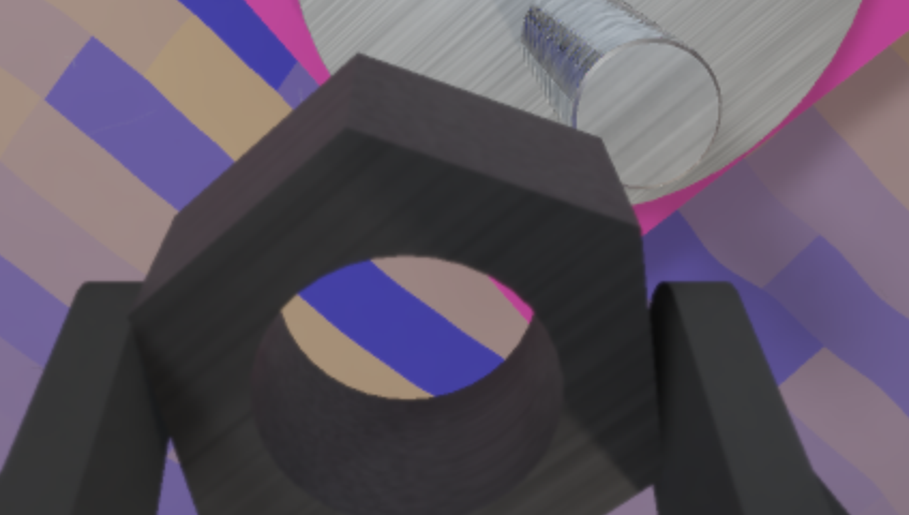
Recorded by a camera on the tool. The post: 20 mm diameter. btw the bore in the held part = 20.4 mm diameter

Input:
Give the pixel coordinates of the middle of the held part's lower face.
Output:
(407, 287)
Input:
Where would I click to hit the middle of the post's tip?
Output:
(647, 116)
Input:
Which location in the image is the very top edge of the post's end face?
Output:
(654, 43)
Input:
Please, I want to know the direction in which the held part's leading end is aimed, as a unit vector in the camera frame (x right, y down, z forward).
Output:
[0.00, -0.51, 0.86]
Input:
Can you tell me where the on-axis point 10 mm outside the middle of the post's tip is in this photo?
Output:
(663, 134)
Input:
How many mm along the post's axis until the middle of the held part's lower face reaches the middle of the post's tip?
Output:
62.3 mm
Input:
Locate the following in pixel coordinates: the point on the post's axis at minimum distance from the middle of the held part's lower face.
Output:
(801, 284)
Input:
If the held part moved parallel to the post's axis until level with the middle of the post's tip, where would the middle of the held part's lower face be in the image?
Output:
(406, 118)
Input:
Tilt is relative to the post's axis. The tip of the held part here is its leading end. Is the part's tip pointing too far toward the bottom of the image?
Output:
No
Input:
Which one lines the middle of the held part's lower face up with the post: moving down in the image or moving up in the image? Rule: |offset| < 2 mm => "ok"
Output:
ok
